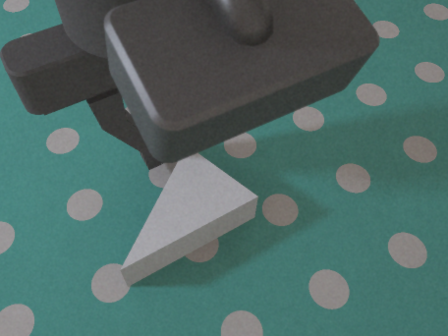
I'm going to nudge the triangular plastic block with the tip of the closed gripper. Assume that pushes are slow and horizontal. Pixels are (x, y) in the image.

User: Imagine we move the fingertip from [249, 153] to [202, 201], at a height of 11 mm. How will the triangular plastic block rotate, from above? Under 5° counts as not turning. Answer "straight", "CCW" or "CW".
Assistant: straight
